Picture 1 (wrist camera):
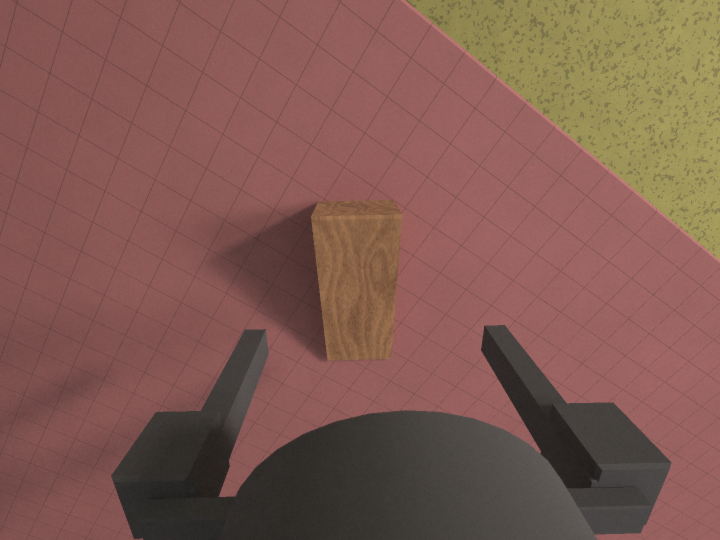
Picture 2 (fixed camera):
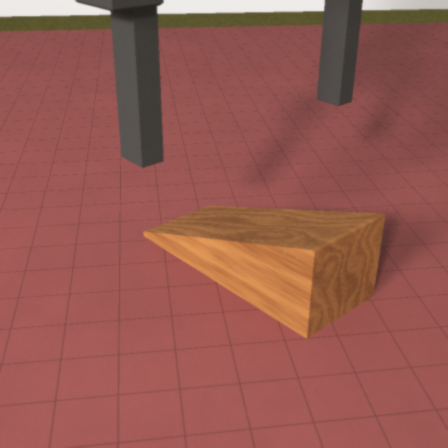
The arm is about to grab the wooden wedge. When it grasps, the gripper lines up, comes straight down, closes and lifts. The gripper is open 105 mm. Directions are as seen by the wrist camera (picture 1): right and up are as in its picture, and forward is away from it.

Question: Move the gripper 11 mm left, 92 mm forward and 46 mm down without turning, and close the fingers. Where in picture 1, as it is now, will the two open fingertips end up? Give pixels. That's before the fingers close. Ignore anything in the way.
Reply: (284, 378) and (425, 375)

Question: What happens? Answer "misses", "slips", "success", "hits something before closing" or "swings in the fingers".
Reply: misses

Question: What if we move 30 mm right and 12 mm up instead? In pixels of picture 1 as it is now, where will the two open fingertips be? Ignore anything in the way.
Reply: (328, 317) and (542, 313)

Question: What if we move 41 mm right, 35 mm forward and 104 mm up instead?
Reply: (353, 152) and (531, 150)

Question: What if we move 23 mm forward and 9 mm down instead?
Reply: (278, 349) and (467, 346)

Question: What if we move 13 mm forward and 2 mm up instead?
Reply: (274, 332) and (474, 329)
